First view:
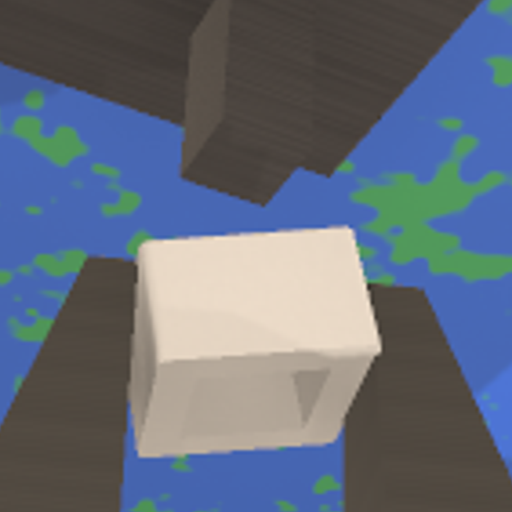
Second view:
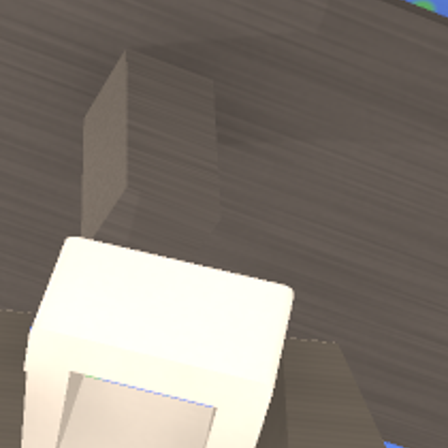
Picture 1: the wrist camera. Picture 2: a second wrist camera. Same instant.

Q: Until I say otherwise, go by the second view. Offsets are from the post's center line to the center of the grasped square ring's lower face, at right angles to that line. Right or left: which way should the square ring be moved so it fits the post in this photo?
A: left
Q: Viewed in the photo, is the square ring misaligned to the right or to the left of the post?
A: Right
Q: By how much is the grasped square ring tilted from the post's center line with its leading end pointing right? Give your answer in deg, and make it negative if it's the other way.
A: 12
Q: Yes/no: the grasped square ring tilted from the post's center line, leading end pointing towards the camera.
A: no
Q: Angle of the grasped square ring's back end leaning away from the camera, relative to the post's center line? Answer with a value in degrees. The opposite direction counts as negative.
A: -7
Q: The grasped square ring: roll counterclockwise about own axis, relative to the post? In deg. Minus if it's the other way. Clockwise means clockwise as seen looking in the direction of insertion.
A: 18
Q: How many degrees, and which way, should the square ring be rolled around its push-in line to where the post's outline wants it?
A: 18° clockwise.
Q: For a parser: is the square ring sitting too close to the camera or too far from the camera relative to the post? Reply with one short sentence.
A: It is too close to the camera.
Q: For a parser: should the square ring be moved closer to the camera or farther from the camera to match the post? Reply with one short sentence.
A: It should be moved farther from the camera.
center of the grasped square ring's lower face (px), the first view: [230, 289]
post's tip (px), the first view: [244, 164]
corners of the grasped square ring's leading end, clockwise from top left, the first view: [139, 239], [354, 224], [310, 333], [120, 347]
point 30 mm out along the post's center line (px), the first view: [230, 423]
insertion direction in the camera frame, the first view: [0.13, -0.85, 0.52]
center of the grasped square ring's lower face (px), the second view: [159, 343]
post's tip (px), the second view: [149, 238]
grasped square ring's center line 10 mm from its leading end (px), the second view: [136, 421]
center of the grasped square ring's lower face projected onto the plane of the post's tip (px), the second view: [157, 228]
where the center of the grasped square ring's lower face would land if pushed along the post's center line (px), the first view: [237, 172]
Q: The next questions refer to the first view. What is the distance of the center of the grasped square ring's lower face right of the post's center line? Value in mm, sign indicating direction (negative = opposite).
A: -0.6
